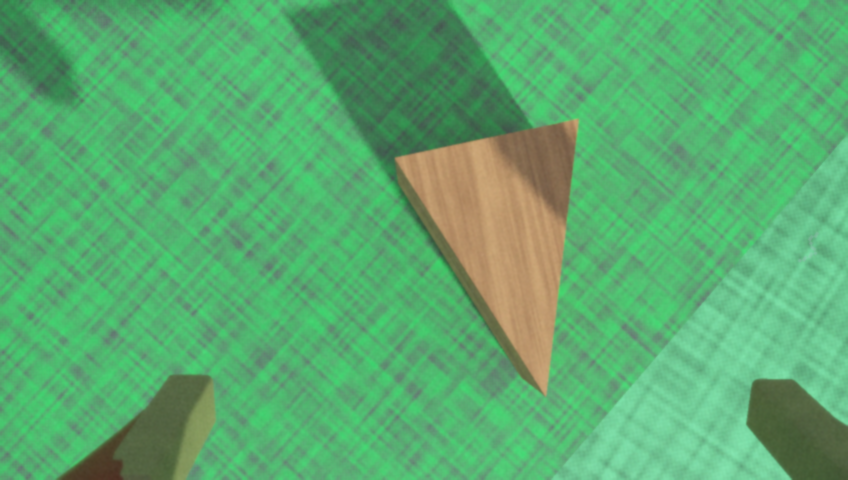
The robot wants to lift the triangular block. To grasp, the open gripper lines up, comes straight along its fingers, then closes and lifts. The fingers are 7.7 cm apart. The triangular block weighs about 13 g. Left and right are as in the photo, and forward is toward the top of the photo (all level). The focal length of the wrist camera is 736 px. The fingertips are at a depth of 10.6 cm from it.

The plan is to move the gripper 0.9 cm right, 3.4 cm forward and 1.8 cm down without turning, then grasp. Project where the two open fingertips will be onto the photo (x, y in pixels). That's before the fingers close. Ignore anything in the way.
(302, 181) and (748, 186)

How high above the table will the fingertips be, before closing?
3.0 cm

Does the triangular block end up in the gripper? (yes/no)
no
